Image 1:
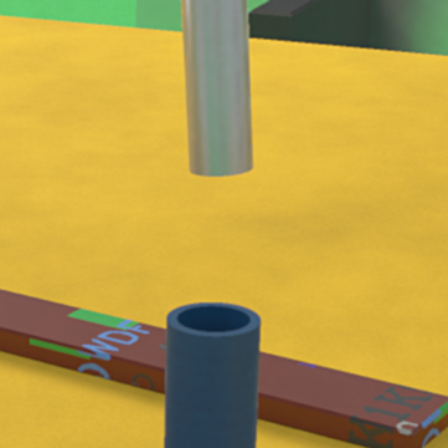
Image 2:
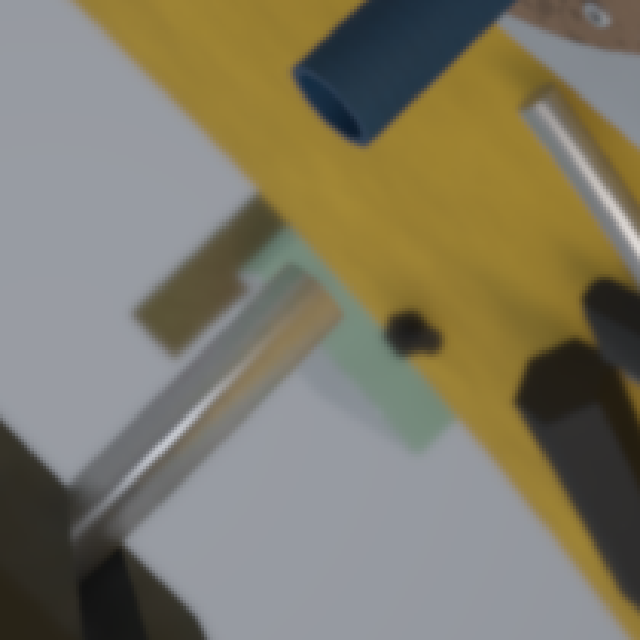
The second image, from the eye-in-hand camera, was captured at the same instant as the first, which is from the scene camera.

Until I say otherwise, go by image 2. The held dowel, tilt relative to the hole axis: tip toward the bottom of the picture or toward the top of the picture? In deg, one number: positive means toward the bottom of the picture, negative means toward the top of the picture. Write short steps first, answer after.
Tip at (315, 290)
30 mm back along its center line: (125, 483)
If it were straight, that would be at (119, 474)
The difference has a component of 9.1 px toward the bottom of the picture
At about 8.98 px/mm, that's 9.1 / 8.98 = 1.0 mm
Its tail end leans asin(1.0 / 30) = 2° that way, so its tip points toward the top of the picture
=> -2

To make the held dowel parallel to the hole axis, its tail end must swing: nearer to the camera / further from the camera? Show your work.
If it were straight, the held dowel would be seen about 82° from end-on
It's seen about 77° from end-on
Its tail end leans 82 - 77 = 5° nearer to the camera, so its tip points further from the camera
=> further

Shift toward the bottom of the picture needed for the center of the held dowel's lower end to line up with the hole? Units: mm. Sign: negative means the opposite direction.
-13.8

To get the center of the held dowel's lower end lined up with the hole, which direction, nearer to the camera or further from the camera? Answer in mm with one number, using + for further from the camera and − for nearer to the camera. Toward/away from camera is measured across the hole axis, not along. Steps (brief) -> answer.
Image 2: tip at (315, 290), hole at (329, 107)
Image 1: tip at (221, 168), hole at (213, 318)
Let g be the gap along the axis, d the offset away from image 2's camera, and s the offset downward in image 2
s ≈ 13.8 mm
In image 2 it looks 15.1 mm out along the axis: 0.96 g + 0.28 d - 0.02 s = 15.1
In image 1 it looks 0.5 mm across the axis (right is positive): 0.97 d + 0.26 s = 0.5
Solving: g = 16.9 mm, d = -3.2 mm
=> 3.2
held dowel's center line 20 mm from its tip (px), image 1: (215, 24)
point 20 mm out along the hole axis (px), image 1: (217, 176)
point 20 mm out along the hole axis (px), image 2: (208, 222)
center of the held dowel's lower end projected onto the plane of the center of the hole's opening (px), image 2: (418, 189)
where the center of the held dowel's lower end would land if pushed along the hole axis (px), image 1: (218, 282)

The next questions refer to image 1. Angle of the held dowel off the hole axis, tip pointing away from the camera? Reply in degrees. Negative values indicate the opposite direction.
-3

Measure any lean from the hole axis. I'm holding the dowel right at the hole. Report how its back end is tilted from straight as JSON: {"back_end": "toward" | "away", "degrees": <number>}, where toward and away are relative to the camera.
{"back_end": "away", "degrees": 3}

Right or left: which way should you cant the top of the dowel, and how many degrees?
Right, 4 degrees

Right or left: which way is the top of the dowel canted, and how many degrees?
Left, 4 degrees

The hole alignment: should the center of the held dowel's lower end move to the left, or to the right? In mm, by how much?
left, 0.5 mm

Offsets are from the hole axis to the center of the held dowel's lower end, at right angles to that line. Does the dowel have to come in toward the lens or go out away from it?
in

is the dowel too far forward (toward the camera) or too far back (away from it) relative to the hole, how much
too far back, 14.2 mm
